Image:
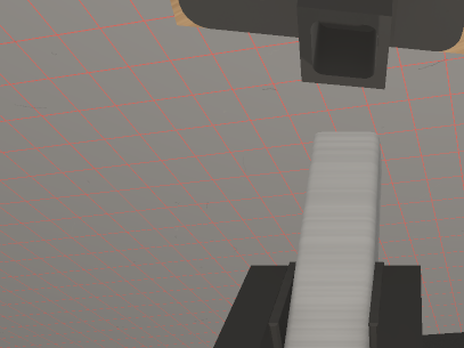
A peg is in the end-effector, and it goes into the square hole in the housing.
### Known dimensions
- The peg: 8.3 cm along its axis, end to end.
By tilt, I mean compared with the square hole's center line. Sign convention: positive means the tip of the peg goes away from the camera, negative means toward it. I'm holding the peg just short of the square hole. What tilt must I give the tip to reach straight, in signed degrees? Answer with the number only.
-3
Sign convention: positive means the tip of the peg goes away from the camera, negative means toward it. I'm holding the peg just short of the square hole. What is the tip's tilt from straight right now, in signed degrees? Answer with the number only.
3
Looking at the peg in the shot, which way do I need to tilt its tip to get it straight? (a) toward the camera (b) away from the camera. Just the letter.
a
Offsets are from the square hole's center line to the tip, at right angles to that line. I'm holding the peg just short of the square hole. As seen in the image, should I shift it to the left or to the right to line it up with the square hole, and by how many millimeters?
To the left, 3.2 mm
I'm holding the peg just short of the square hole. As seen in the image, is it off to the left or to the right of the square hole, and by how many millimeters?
To the right, 3.2 mm
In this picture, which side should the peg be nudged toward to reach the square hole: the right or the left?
It should be nudged toward the left.
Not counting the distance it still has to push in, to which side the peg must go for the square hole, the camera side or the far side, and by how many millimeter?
To the camera side, 1.0 mm.
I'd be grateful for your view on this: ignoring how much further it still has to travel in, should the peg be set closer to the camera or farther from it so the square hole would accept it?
closer
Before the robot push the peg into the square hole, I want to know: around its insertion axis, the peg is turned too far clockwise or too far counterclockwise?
Too far counterclockwise
